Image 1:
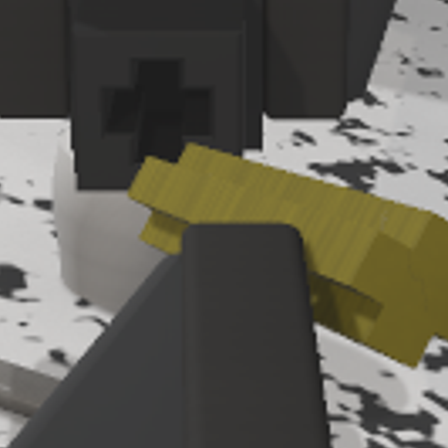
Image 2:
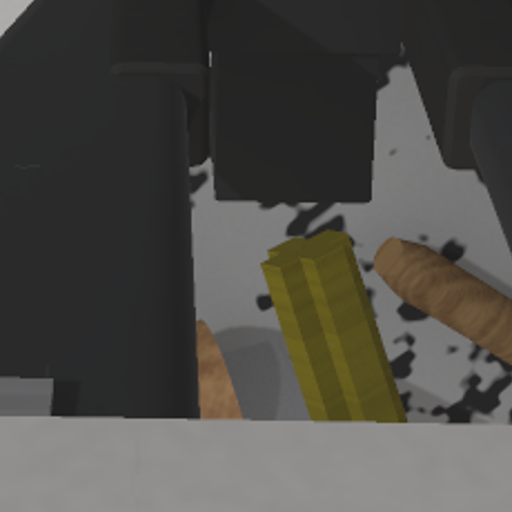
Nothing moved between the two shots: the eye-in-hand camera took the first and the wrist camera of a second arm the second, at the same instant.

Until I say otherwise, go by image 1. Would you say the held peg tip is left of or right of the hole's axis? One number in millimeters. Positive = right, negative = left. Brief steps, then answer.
Leading end at (182, 201), hole at (157, 113)
Gap along the axis ≈ 10.0 mm
Pushed straight in, it lands at (187, 156)
Its miss has a component of 34.6 px right
Scale that way ≈ 12.86 px/mm
Offset = 34.6 / 12.86 = 2.7 mm
=> 2.7

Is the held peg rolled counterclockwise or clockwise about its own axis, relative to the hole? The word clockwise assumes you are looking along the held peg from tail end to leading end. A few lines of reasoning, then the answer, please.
Across its leading end, its midline runs from (157, 248) to (207, 153)
Matched to the hole, that would run from (184, 254) to (180, 147)
So it's rolled about 31° clockwise
=> Clockwise

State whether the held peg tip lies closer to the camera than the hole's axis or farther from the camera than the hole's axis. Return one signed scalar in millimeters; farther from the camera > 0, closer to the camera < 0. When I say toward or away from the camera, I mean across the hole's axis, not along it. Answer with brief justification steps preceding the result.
Image 1: leading end at (182, 201), hole at (157, 113)
Image 2: leading end at (304, 248), hole at (286, 168)
Let g be the gap along the axis, d the offset away from image 1's camera, and s the offset to the right in image 1
s ≈ 2.7 mm
In image 1 it looks 6.0 mm out along the axis: 0.31 g + 0.95 d - 0.02 s = 6.0
In image 2 it looks 7.2 mm out along the axis: 0.89 g - 0.45 d - 0.1 s = 7.2
Solving: g = 10.0 mm, d = 3.1 mm
=> 3.1

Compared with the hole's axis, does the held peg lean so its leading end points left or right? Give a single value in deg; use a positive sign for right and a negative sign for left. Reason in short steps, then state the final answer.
Leading end at (182, 201)
30 mm back along its center line: (317, 251)
If it were straight, that would be at (164, 369)
The difference has a component of 136.4 px right
At about 16.22 px/mm, that's 136.4 / 16.22 = 8.4 mm
Its tail end leans asin(8.4 / 30) = 16° that way, so its leading end points left
=> -16

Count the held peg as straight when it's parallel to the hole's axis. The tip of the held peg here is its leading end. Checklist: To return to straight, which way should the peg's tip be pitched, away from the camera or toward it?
The tip should be pitched 16° toward the camera.

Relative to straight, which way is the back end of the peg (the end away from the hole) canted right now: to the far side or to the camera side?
Camera side

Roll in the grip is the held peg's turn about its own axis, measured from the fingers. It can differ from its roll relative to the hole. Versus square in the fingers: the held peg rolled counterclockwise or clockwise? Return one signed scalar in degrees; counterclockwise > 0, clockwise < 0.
-29
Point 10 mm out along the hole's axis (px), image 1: (151, 156)
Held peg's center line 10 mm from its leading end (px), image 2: (336, 349)
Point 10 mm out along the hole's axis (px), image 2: (282, 267)
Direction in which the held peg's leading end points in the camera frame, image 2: [-0.31, -0.95, -0.04]
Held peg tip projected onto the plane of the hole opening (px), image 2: (308, 150)

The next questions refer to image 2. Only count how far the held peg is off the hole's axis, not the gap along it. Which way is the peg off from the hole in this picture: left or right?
right

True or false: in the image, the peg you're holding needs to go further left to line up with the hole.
True
